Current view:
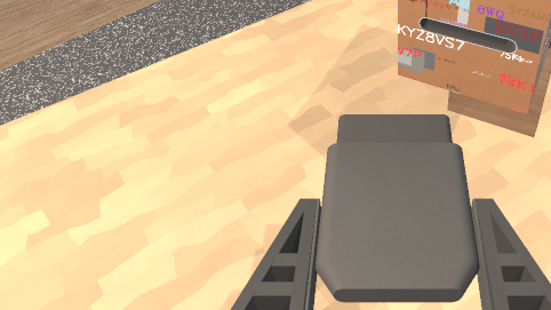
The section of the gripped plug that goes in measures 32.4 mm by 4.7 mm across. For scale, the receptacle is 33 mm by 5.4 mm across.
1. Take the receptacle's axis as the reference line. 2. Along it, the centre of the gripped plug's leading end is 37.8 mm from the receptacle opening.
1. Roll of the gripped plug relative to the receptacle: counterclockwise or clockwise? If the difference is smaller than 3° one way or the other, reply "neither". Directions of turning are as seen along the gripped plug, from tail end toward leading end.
neither
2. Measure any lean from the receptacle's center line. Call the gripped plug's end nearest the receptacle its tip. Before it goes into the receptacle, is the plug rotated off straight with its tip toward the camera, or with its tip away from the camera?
It's rotated with its tip away from the camera.
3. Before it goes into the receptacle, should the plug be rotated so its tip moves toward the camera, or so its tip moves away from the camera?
It should be rotated so its tip moves toward the camera.
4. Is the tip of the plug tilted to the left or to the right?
The tip is tilted to the left.
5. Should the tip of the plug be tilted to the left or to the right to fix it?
The tip should be tilted to the right.
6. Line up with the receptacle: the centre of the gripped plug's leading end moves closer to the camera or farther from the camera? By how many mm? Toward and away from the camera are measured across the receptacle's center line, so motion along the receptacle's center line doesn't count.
9.1 mm closer
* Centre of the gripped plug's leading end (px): (394, 119)
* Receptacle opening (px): (466, 35)
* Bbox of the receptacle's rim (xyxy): [420, 16, 516, 54]
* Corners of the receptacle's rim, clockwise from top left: (420, 16), (516, 41), (514, 54), (420, 29)
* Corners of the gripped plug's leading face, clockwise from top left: (339, 113), (449, 113), (447, 124), (340, 124)
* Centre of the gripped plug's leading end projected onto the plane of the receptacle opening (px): (438, 42)
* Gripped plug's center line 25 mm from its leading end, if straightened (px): (355, 186)
